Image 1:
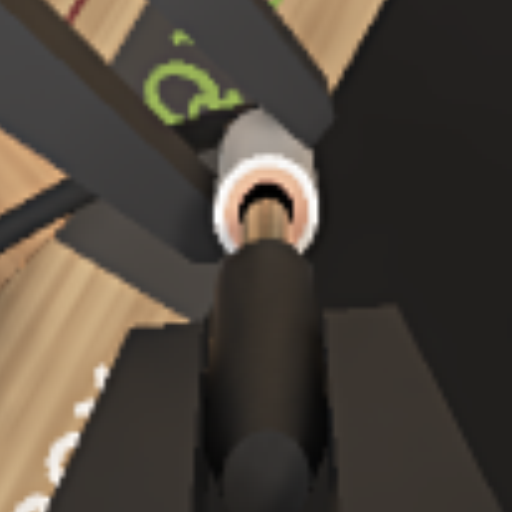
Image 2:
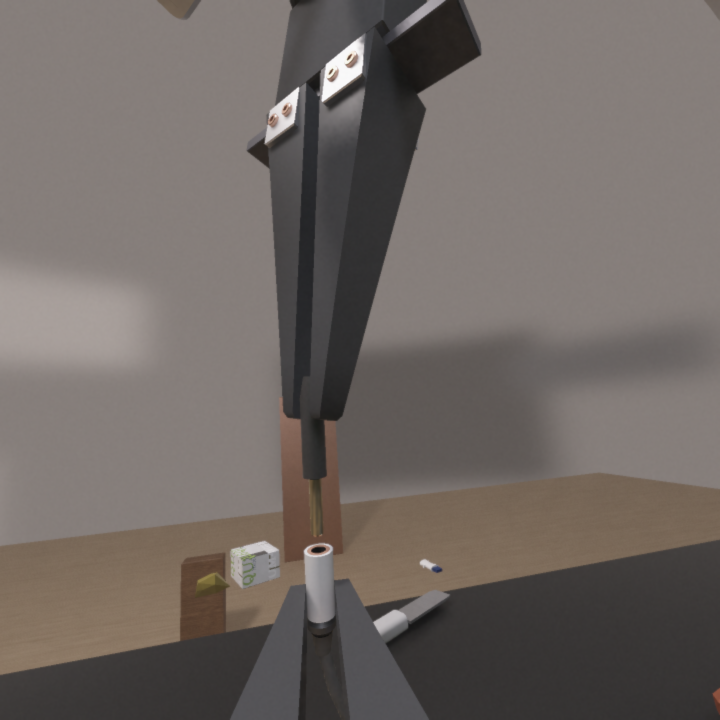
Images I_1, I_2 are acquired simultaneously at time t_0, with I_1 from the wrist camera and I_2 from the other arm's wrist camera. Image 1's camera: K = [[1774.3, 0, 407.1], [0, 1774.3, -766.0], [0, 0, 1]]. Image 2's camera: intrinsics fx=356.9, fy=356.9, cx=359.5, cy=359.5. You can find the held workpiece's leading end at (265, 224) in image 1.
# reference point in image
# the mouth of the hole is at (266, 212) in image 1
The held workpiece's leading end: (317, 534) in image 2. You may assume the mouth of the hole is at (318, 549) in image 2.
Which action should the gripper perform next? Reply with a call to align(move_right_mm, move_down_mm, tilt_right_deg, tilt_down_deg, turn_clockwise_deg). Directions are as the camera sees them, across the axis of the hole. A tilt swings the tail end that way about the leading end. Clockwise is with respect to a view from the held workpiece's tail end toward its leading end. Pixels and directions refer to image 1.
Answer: align(0.1, 0.2, 0, 0, 0)
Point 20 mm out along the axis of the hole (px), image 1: (266, 286)
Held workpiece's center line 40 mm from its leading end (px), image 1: (266, 413)
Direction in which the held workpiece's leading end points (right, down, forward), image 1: [-0.08, 0.25, 0.97]
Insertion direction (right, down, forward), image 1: [-0.08, 0.25, 0.96]
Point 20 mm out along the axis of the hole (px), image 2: (315, 484)
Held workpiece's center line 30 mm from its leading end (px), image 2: (313, 437)
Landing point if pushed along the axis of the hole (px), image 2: (318, 550)
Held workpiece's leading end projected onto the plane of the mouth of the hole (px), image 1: (265, 208)
